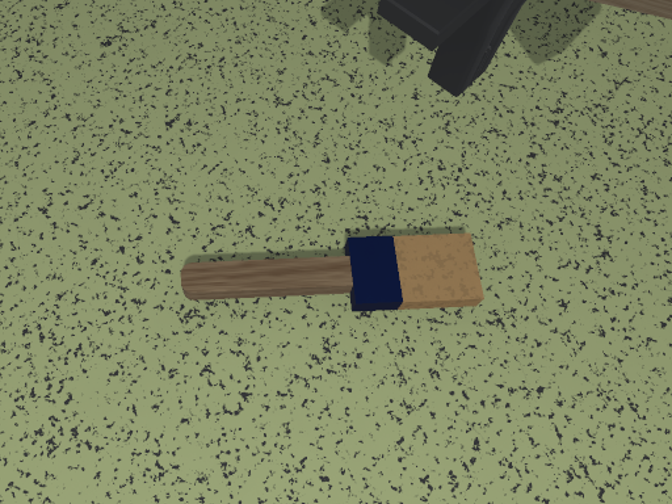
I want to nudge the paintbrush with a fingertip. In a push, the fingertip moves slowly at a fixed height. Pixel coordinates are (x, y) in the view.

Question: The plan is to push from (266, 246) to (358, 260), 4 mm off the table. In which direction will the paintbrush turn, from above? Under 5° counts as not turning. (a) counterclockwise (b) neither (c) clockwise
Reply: b
